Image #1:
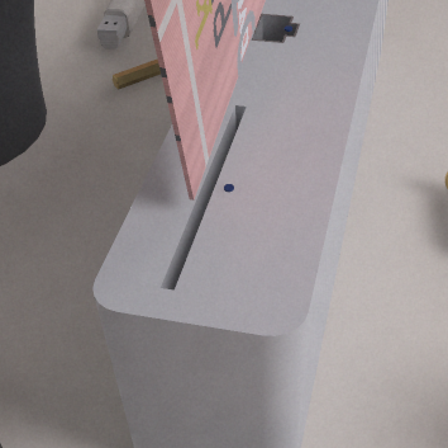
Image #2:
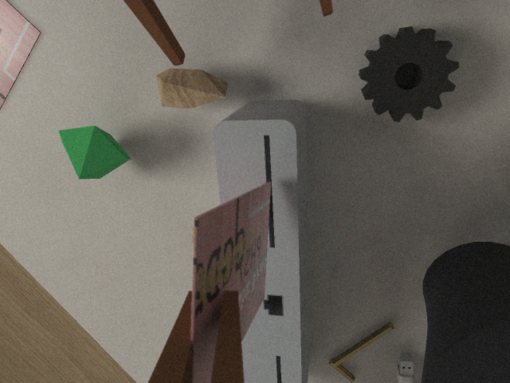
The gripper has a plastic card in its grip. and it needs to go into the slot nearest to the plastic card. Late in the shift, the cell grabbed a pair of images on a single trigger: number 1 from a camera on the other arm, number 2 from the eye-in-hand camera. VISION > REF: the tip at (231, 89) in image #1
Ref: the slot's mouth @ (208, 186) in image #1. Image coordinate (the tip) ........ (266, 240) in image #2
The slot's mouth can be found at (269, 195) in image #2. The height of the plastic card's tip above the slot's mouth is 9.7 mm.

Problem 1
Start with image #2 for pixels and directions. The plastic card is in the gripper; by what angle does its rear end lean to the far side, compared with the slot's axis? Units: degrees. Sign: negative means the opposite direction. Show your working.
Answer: If it were straight, the plastic card would be seen about 32° from end-on
It's seen about 18° from end-on
Its rear end leans 32 - 18 = 14° to the near side, so its tip points to the far side
Final answer: -14

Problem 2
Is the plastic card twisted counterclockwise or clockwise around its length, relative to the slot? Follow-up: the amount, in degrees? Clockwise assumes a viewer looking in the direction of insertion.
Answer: clockwise, 3°

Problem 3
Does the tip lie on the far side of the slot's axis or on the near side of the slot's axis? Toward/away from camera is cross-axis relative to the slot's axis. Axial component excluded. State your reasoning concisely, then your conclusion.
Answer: Image #2: tip at (266, 240), slot at (269, 195)
Image #1: tip at (231, 89), slot at (208, 186)
Let g be the gap along the axis, d the offset away from image #2's camera, and s the offset to the right in image #2
s ≈ 6.4 mm
In image #2 it looks 19.4 mm out along the axis: 0.42 g + 0.9 d - 0.04 s = 19.4
In image #1 it looks 18.3 mm out along the axis: 0.79 g + 0.48 d + 0.39 s = 18.3
Solving: g = 9.4 mm, d = 17.5 mm
Final answer: far side

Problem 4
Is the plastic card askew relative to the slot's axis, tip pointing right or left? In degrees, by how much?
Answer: right, 6°

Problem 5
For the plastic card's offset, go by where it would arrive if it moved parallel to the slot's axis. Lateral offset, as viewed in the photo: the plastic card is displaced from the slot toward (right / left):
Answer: Right

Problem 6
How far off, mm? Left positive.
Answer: -6.4 mm
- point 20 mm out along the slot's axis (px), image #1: (202, 91)
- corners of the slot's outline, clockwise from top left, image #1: (235, 105), (246, 106), (174, 290), (160, 287)
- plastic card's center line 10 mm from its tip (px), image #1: (227, 49)
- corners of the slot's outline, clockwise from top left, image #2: (263, 135), (269, 135), (274, 247), (269, 247)
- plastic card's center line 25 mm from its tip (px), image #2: (254, 256)
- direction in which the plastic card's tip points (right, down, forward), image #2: [0.23, -0.11, 0.97]
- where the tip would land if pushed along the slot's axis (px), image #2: (270, 230)
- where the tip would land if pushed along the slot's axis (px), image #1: (233, 131)

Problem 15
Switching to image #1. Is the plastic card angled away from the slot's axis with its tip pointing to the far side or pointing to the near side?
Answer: far side

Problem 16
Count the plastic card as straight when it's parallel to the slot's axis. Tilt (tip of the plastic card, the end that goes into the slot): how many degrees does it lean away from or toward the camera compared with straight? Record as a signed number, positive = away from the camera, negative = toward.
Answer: 15°
